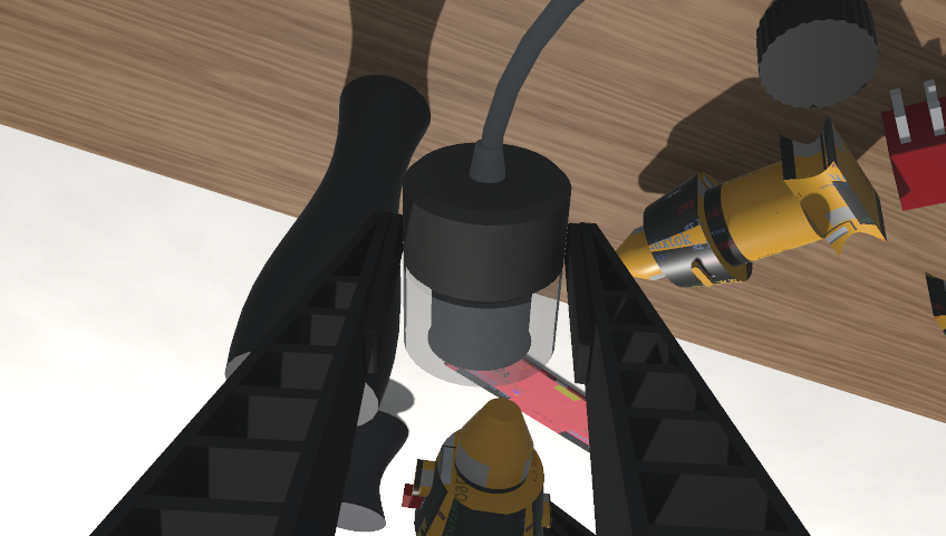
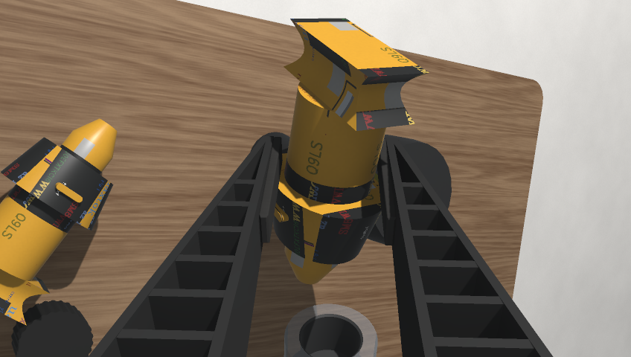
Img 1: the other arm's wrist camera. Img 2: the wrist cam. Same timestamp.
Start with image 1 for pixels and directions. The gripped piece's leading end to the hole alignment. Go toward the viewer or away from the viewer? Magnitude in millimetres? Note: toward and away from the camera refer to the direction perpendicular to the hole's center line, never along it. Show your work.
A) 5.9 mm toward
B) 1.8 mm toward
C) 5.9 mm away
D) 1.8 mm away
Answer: Image 1: leading end at (503, 409), hole at (479, 337)
Image 2: leading end at (308, 275), hole at (331, 337)
Let g be the gap along the axis, d the offset away from image 1's camera, and s the offset to the right in image 1
s ≈ 5.9 mm
In image 1 it looks 15.5 mm out along the axis: 0.79 g - 0.61 d + 0.01 s = 15.5
In image 2 it looks 17.5 mm out along the axis: 0.68 g + 0.6 d - 0.42 s = 17.5
Solving: g = 24.1 mm, d = 5.9 mm
Answer: A

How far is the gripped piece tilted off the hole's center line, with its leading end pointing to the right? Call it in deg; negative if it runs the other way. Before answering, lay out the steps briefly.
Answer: Leading end at (503, 409)
30 mm back along its center line: (482, 507)
If it were straight, that would be at (496, 504)
The difference has a component of 14.2 px to the left
At about 4.22 px/mm, that's 14.2 / 4.22 = 3.4 mm
Its rear end leans asin(3.4 / 30) = 7° that way, so its leading end points to the right
Answer: 7

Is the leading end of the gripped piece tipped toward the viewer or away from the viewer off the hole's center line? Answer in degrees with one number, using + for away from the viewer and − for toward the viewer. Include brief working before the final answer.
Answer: Leading end at (503, 409)
30 mm back along its center line: (482, 507)
If it were straight, that would be at (496, 504)
The difference has a component of 5.0 px toward the viewer
At about 3.23 px/mm, that's 5.0 / 3.23 = 1.5 mm
Its rear end leans asin(1.5 / 30) = 3° that way, so its leading end points away from the viewer
Answer: 3
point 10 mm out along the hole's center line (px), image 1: (477, 376)
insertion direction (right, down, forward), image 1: [0.04, -0.84, -0.54]
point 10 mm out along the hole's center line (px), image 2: (332, 314)
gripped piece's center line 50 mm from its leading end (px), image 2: (337, 130)
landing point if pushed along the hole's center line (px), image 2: (306, 331)
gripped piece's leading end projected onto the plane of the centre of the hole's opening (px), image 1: (509, 321)
